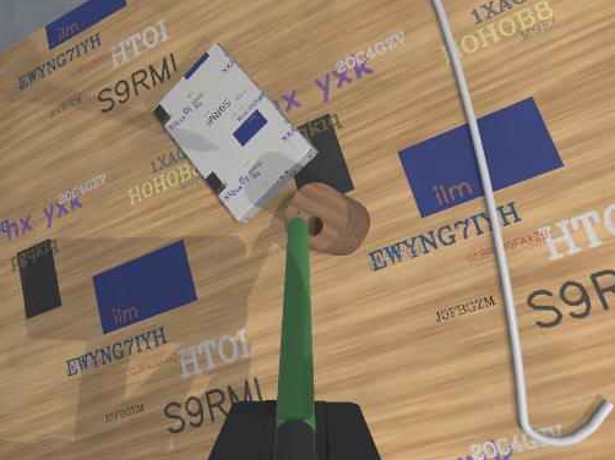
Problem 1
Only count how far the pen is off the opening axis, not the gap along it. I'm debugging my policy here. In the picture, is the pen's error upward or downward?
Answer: Upward
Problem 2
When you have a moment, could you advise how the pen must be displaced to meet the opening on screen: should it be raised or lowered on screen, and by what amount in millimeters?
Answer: Lowered, 4 mm
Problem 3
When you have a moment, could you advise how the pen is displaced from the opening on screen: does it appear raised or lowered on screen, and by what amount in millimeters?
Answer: Raised, 4 mm
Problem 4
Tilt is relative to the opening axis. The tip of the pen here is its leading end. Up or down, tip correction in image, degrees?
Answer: Down 18°
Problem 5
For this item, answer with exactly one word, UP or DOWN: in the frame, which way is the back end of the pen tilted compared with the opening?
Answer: DOWN
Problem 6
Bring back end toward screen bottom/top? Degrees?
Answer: Toward screen top, 18°
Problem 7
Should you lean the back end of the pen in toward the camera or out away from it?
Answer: away
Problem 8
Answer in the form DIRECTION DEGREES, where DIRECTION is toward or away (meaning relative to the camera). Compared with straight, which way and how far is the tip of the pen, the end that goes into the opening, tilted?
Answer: away 29
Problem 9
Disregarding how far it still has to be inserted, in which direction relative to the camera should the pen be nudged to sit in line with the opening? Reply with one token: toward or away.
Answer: away
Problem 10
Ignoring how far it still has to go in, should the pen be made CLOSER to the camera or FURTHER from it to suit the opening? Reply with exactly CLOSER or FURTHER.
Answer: FURTHER
